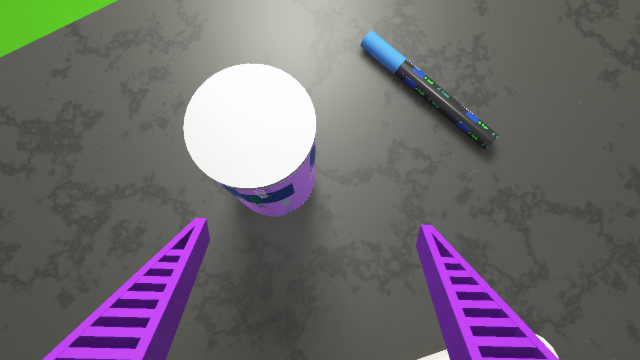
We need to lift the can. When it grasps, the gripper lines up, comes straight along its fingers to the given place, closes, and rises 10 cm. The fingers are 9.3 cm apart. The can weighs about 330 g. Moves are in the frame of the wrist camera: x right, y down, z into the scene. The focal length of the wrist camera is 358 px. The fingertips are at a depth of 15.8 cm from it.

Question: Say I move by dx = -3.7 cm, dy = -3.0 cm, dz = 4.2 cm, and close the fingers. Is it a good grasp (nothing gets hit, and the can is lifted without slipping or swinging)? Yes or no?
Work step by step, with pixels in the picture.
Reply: Open fingertips: (166, 164) and (332, 169)
Their height above the table: 9.6 cm
Way in: clear.
The fingers overlap it by 3.0 cm from their tips.
Width at the pads: 6.0 cm
Once gripped, the pads press on it about 20° from head-on.
Weight: about 330 g
Center of mass: (265, 157)
The pads can hold that.
Answer: Yes

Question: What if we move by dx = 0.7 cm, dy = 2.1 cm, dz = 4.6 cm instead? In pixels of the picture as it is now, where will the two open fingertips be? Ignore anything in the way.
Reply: (245, 255) and (407, 259)

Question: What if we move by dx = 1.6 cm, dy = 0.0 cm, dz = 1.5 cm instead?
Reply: (251, 224) and (442, 230)
